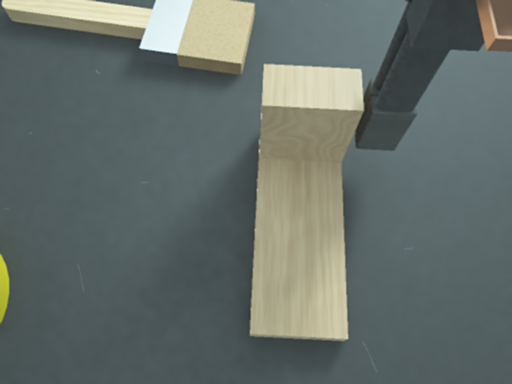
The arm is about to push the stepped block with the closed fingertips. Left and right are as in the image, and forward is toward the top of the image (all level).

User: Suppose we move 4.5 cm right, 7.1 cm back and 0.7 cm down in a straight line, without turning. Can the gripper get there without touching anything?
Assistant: Yes.
